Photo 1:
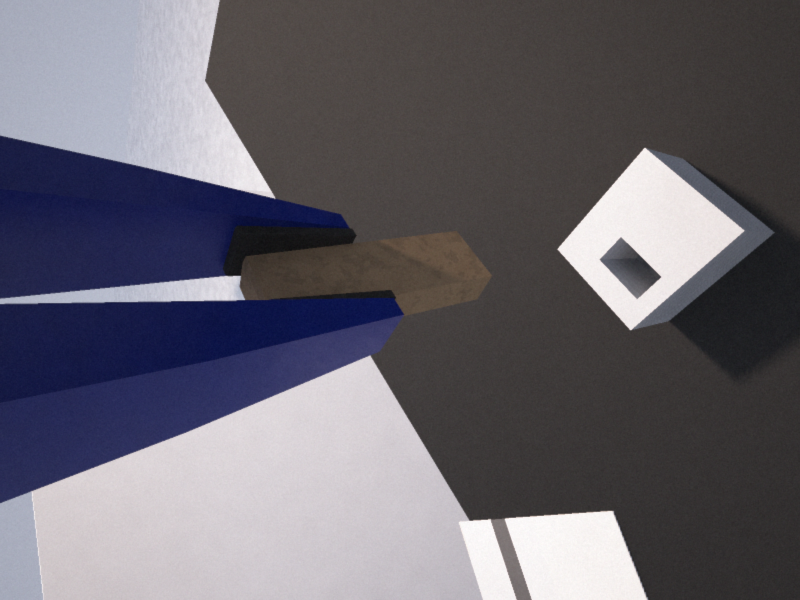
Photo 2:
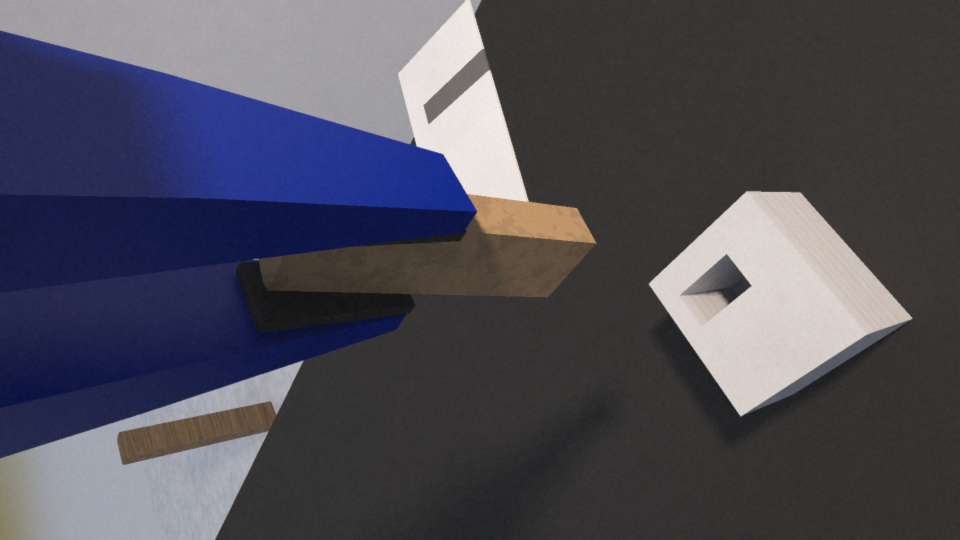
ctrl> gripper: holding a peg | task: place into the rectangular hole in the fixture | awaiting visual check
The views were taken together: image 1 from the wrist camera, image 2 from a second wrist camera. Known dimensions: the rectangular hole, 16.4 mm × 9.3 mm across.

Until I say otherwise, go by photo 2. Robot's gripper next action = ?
Tilt the peg's back end 6.9° down in the image and 4.5° closer to the camera, pivoting on its leading end. Shift the peg 11.0 mm down in the image and 5.1 mm farther from the camera. Then push it straight in.
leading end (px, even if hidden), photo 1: [469, 264]
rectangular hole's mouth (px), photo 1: [629, 267]
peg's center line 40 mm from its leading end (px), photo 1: [311, 291]
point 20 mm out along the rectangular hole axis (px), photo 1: [593, 270]
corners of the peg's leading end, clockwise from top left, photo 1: [459, 235], [491, 275], [479, 294], [449, 254]
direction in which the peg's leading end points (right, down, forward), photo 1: [0.82, -0.17, 0.55]
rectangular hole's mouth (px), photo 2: [713, 291]
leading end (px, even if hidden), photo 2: [565, 254]
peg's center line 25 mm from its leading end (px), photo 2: [443, 244]
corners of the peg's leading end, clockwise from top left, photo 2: [579, 215], [595, 243], [551, 291], [538, 263]
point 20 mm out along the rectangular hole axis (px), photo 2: [664, 299]
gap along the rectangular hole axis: 54.8 mm
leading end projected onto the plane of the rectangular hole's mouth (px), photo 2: [727, 241]
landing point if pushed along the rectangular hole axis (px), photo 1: [590, 259]
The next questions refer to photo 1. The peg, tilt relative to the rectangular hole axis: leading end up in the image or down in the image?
up
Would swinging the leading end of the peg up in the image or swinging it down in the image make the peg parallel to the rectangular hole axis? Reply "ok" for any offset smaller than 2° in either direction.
down
